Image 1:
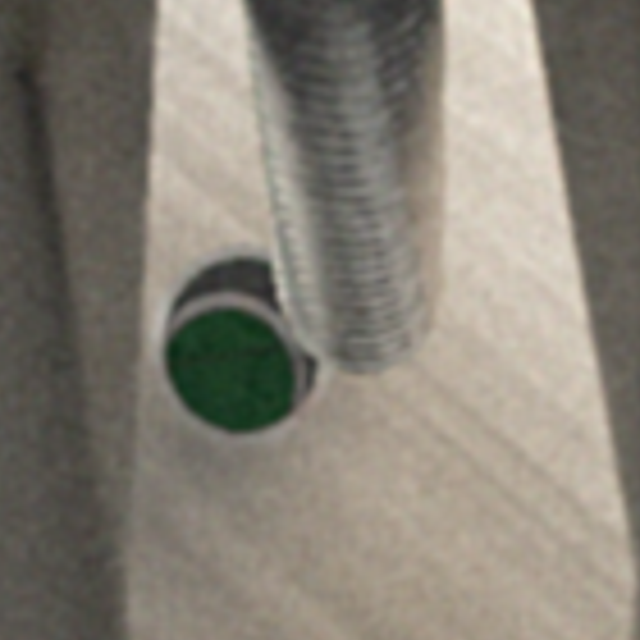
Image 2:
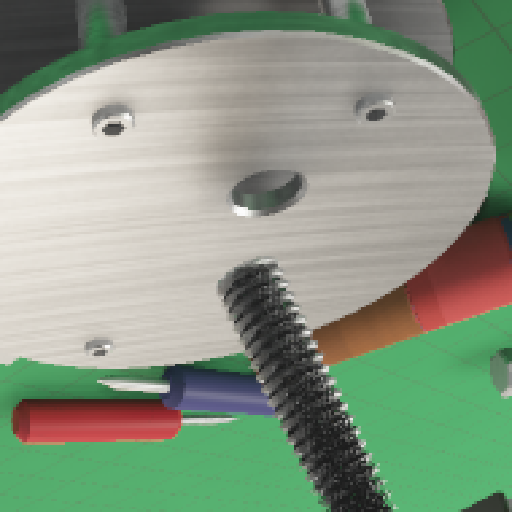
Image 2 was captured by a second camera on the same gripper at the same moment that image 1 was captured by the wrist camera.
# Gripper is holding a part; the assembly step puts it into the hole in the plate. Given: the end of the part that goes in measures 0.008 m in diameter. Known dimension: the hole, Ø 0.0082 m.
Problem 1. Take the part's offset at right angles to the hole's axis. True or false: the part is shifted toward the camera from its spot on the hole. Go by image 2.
False

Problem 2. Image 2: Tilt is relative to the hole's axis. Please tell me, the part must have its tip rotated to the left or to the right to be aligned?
To the right.

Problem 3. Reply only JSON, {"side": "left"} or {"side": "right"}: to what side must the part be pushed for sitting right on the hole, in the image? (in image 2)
{"side": "right"}

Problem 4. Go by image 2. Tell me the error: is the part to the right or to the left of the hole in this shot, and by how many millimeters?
To the left, 4 millimeters

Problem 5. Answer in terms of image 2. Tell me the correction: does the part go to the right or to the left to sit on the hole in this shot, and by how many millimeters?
To the right, 4 millimeters

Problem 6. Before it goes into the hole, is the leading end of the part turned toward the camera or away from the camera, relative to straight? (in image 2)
toward

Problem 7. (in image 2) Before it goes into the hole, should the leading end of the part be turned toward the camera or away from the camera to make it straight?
away

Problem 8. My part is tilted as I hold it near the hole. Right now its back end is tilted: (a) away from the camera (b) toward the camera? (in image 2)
a
